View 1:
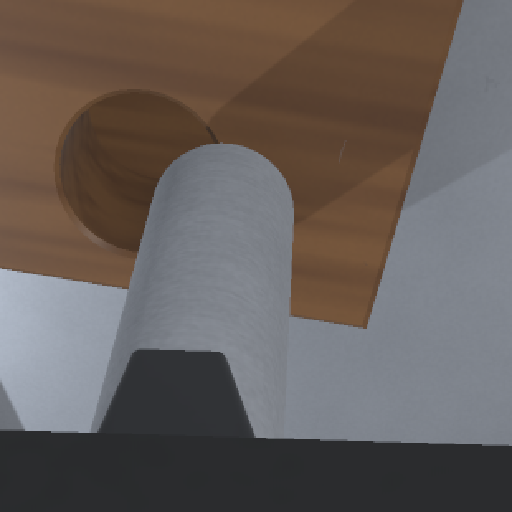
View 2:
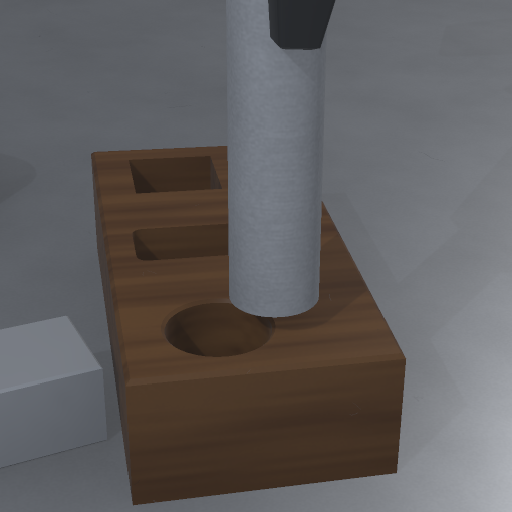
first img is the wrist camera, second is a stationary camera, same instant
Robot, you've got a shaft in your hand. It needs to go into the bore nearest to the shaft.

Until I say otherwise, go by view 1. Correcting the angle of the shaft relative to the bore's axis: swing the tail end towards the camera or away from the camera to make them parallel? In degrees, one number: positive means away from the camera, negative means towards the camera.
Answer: 1
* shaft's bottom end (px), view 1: [222, 214]
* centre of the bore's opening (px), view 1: [140, 179]
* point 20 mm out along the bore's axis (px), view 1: [121, 246]
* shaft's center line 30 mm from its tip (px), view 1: [205, 325]
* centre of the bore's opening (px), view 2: [218, 326]
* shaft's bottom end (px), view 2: [274, 295]
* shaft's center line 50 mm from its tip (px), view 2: [276, 83]
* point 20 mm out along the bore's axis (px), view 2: [217, 248]
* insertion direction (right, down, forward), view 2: [-0.06, 0.87, 0.49]
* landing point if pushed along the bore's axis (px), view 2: [273, 321]
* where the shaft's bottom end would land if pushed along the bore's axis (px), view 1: [225, 192]
